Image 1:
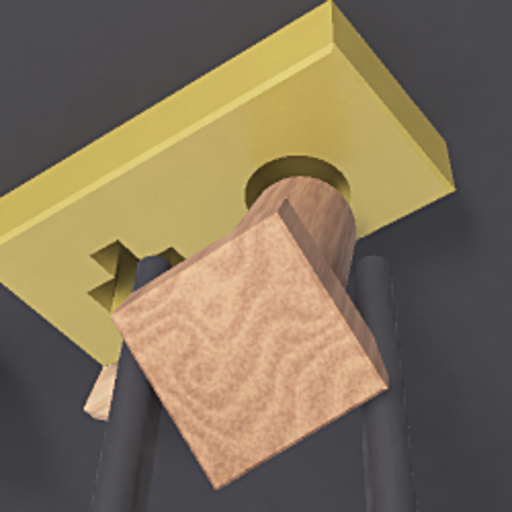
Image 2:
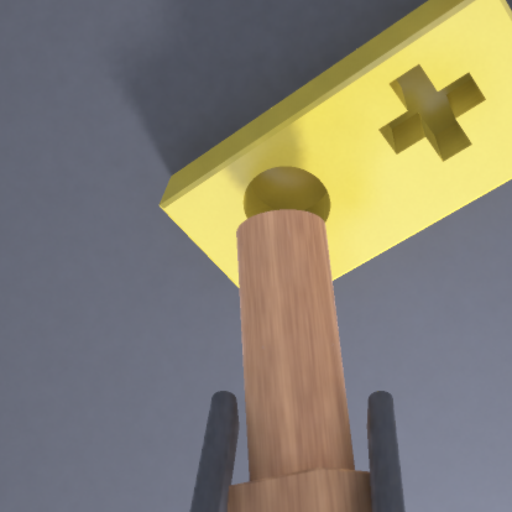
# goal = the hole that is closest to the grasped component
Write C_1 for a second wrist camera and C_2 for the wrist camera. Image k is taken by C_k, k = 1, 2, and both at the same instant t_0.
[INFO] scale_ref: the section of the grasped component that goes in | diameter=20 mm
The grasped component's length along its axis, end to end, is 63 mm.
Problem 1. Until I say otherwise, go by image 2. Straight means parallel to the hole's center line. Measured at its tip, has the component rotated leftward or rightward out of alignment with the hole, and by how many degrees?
Leftward, 10°
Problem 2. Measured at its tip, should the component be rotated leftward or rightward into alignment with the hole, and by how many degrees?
Rightward, 10°
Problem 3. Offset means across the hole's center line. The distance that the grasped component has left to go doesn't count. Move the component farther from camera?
No
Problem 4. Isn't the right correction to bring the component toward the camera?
Yes
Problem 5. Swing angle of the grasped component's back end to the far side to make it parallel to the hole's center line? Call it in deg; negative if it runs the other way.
-30
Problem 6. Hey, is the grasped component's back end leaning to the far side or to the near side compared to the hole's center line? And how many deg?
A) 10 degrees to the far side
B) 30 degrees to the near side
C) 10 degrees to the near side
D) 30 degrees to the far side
D
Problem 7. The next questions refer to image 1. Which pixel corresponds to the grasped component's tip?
[301, 231]
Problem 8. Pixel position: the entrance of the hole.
[297, 196]
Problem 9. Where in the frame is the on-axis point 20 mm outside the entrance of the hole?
[297, 275]
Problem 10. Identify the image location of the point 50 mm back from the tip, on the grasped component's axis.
[261, 318]
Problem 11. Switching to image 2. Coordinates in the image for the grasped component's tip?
[281, 230]
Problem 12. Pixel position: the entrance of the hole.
[286, 205]
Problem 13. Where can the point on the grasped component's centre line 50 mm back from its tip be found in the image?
[301, 465]
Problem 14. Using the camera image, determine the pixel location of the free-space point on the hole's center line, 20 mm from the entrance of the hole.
[282, 253]
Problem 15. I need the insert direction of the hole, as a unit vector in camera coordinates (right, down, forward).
[0.00, -0.52, 0.85]
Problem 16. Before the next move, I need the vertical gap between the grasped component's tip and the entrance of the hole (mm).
10.0 mm
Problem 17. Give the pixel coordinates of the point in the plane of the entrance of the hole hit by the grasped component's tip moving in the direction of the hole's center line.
[283, 208]
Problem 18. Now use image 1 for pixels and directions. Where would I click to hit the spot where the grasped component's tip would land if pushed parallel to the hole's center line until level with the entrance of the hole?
[301, 193]
